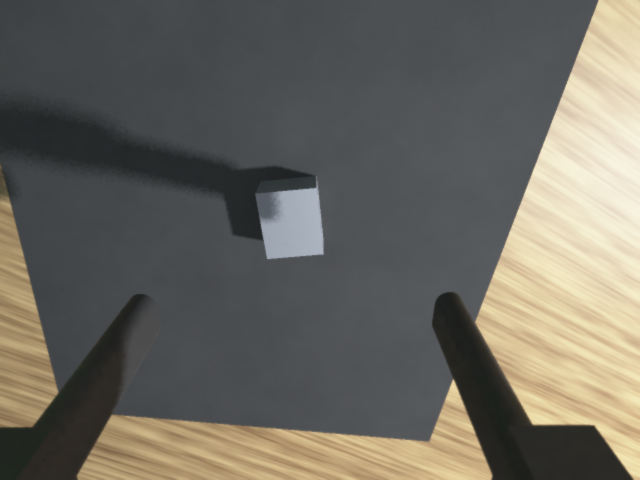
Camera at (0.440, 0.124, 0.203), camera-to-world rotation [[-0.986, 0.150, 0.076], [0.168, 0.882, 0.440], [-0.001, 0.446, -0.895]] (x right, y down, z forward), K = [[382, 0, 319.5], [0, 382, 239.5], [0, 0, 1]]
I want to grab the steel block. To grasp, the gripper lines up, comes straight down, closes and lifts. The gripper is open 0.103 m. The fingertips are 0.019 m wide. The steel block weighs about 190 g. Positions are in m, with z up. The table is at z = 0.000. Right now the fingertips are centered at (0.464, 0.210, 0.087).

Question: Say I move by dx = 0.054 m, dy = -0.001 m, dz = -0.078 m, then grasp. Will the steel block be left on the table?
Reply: Yes

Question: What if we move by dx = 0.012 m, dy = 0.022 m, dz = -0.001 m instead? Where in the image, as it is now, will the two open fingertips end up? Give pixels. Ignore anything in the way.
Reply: (152, 357) and (404, 355)

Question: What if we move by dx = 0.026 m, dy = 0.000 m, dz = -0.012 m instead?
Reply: (109, 303) and (360, 302)

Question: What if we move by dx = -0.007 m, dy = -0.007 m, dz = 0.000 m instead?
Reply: (172, 296) and (452, 294)

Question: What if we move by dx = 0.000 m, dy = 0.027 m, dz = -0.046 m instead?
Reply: (211, 300) and (411, 298)
